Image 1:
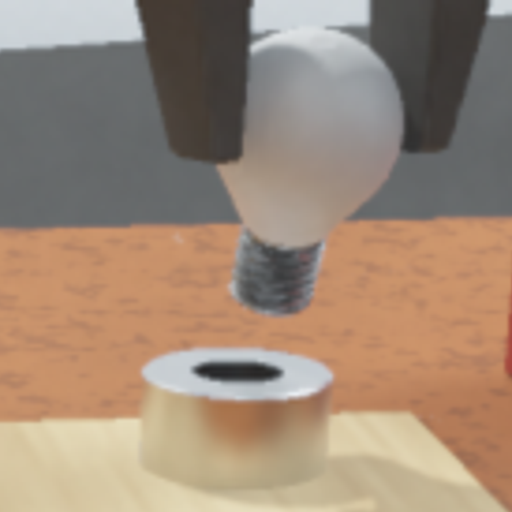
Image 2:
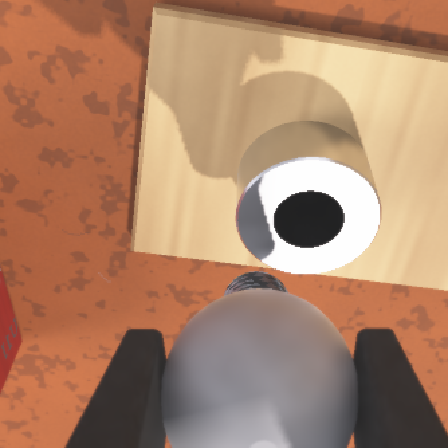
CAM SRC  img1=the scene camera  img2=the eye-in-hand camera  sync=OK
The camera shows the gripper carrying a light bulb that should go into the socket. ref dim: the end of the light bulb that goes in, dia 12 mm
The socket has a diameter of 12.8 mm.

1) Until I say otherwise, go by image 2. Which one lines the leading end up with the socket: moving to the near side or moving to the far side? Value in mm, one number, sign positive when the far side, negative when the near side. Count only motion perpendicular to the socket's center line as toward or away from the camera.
-12
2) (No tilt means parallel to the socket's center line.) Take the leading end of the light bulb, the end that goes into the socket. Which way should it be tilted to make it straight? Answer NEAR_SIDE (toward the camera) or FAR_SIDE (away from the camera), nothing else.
NEAR_SIDE
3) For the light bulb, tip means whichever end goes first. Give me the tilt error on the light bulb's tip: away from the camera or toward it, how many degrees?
Away from the camera, 21°
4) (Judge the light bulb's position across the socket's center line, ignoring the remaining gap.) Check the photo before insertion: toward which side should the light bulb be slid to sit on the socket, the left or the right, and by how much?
The right, 10 mm
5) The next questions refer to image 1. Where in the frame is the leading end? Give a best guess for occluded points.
x=270, y=294
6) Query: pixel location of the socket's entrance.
x=237, y=371
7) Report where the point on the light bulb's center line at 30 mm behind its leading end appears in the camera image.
x=309, y=107
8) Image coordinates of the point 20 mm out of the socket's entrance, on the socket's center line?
x=246, y=226
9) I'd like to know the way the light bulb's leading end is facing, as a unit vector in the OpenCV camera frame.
[-0.05, 0.72, 0.69]
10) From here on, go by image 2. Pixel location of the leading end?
x=255, y=301
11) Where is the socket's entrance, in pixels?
x=308, y=220
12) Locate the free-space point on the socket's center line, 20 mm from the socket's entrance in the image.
x=319, y=304
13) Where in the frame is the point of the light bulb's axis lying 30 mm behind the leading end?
x=260, y=402
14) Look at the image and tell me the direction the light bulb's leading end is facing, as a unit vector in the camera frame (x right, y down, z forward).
[-0.04, -0.14, 0.99]
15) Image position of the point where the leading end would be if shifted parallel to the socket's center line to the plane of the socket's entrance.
x=255, y=272
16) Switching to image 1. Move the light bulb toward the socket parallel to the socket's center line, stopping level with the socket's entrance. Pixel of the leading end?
x=267, y=345
